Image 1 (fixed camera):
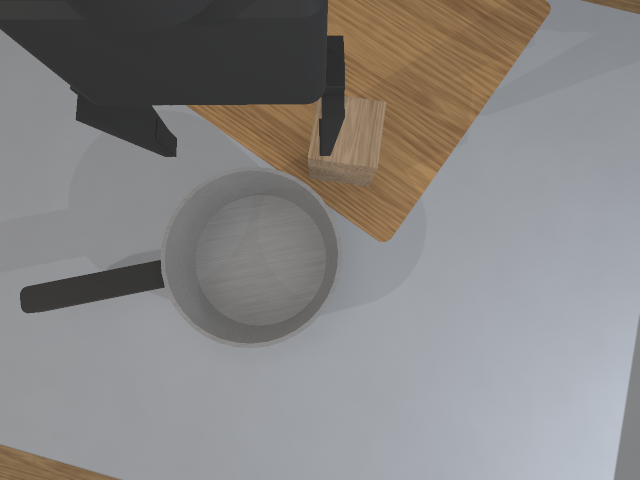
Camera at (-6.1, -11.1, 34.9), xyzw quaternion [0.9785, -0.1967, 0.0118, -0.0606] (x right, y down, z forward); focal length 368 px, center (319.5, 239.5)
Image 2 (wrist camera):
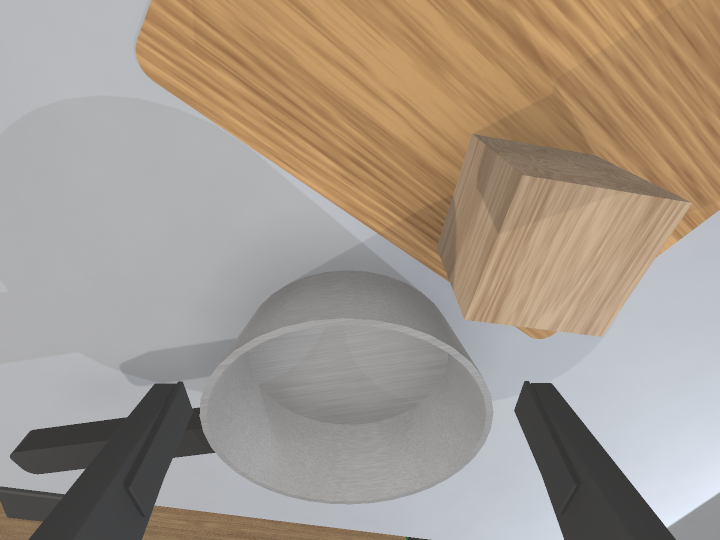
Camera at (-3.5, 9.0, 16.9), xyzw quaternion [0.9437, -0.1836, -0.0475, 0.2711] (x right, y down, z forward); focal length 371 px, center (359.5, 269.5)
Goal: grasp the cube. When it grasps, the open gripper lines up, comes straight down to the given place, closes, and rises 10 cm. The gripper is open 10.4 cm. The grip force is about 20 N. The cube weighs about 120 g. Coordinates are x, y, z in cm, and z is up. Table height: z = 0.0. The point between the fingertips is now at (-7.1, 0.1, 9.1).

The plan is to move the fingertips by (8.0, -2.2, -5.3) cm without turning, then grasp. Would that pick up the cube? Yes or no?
Yes

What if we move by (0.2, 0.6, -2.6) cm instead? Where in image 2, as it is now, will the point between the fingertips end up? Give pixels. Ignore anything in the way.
(353, 326)

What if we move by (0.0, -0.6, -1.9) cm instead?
(360, 362)
